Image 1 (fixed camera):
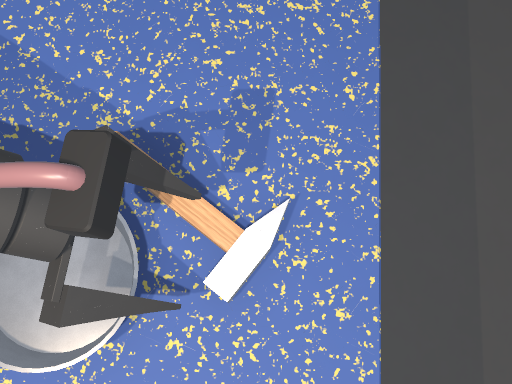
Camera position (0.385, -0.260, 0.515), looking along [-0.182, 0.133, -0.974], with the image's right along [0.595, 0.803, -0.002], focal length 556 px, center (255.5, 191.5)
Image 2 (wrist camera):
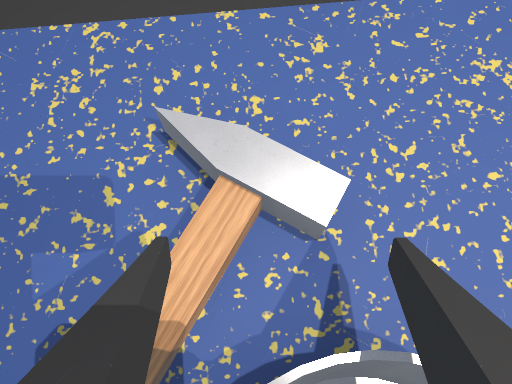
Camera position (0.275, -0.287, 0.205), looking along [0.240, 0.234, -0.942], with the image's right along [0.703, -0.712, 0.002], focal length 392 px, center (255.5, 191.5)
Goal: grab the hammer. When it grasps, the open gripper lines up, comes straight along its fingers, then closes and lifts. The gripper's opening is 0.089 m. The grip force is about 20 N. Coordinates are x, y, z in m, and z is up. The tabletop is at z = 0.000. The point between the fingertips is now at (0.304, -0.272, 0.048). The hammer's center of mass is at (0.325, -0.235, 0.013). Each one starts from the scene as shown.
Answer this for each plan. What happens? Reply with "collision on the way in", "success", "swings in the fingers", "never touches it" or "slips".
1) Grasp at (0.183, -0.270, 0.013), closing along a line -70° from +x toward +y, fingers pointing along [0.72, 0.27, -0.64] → swings in the fingers
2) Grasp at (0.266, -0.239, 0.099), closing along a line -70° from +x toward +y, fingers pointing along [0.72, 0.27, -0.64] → never touches it
